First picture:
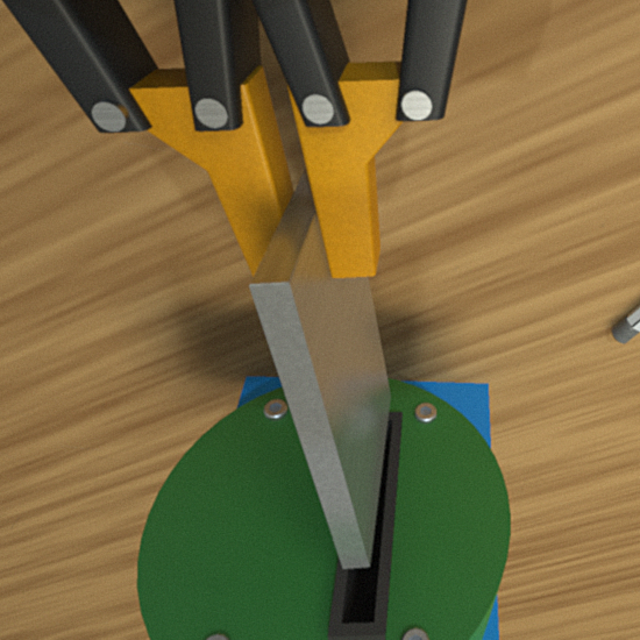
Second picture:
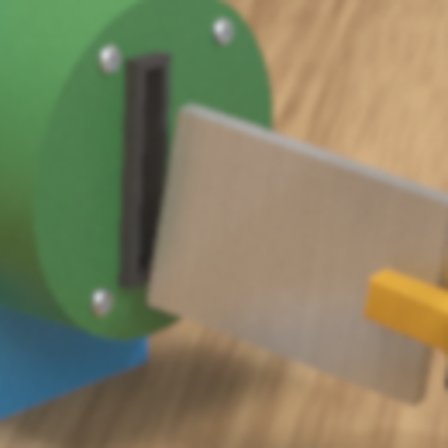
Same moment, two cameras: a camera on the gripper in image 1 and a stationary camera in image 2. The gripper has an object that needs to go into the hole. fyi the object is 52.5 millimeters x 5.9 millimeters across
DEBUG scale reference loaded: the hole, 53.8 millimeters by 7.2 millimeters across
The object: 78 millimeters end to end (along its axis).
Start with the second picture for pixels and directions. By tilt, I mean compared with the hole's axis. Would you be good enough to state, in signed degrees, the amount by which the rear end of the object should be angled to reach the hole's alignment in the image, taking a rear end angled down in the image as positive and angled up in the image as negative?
-5°
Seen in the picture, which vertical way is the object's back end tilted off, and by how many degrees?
Down, 5°
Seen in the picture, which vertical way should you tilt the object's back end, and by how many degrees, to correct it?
Up, 5°
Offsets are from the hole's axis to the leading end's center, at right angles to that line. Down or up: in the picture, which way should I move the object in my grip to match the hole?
up
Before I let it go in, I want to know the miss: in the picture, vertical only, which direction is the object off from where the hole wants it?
Down
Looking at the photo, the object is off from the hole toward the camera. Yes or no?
No
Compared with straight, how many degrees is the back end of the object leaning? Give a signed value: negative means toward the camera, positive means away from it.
+11°
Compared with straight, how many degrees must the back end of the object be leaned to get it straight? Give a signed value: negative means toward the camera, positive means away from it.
-11°
